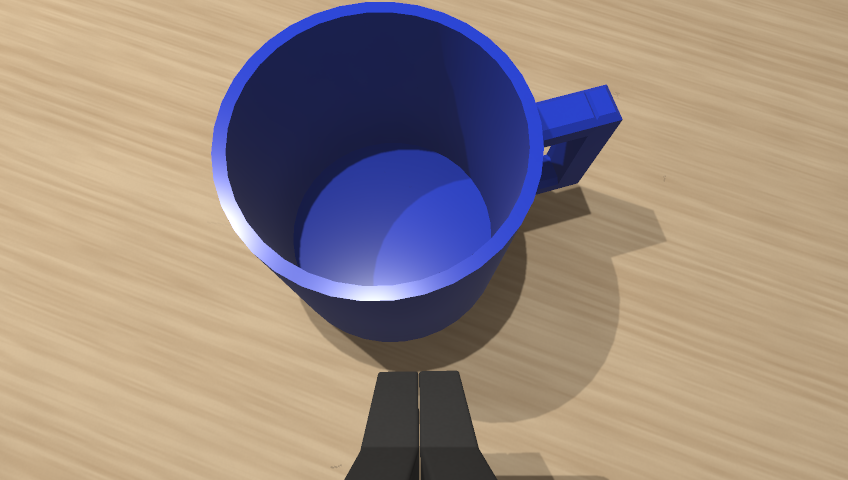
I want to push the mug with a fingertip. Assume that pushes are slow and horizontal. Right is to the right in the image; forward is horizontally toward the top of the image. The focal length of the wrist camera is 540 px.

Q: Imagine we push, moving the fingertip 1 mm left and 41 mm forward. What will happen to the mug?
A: It slides along with almost no turn.
